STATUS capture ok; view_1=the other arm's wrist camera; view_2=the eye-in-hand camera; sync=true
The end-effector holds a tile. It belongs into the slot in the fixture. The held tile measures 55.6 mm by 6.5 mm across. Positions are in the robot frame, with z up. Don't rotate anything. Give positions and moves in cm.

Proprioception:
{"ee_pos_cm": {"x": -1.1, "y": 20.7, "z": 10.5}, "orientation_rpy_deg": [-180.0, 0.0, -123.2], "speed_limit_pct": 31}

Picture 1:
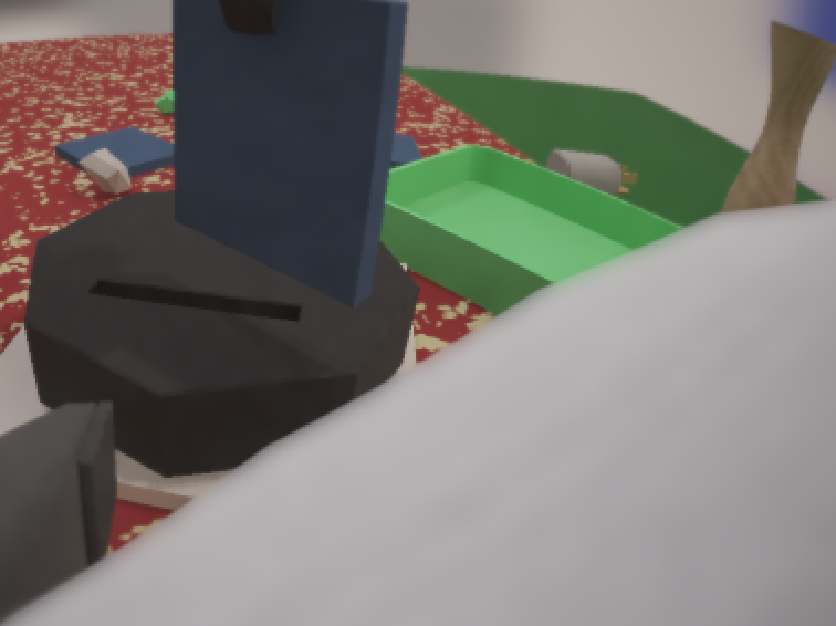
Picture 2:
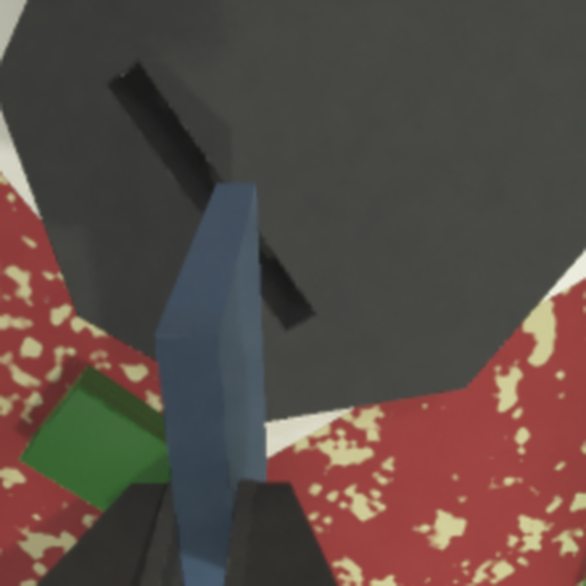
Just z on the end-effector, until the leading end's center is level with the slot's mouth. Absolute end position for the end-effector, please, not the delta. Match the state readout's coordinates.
{"x": -1.1, "y": 20.7, "z": 8.6}
